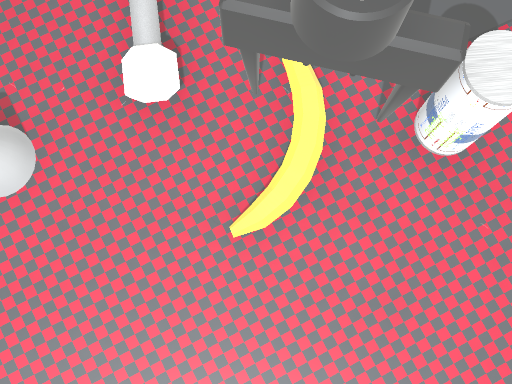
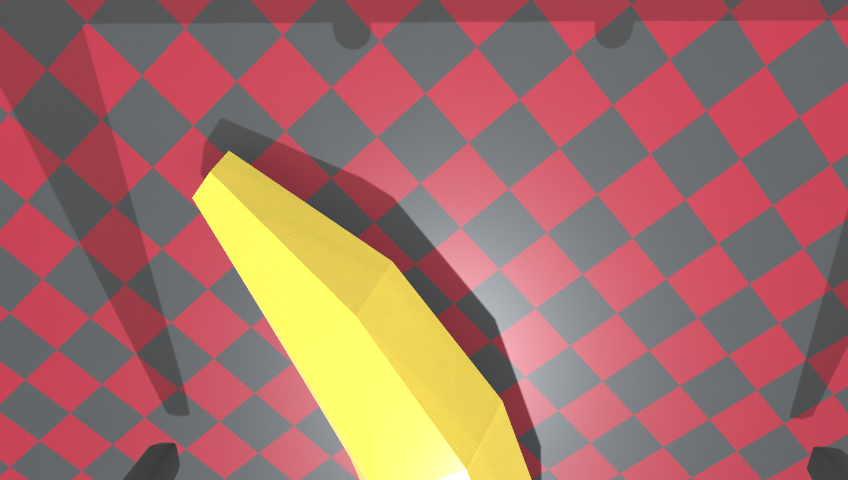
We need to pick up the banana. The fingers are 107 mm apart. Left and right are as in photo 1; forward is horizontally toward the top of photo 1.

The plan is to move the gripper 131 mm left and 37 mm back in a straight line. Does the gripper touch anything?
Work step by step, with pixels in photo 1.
Path of the gripper's tip: [317, 105] to [165, 145]
Height above the table: 7 mm to 7 mm
After 49 mm, a finger hits the banana at [323, 134].
Answer: Yes
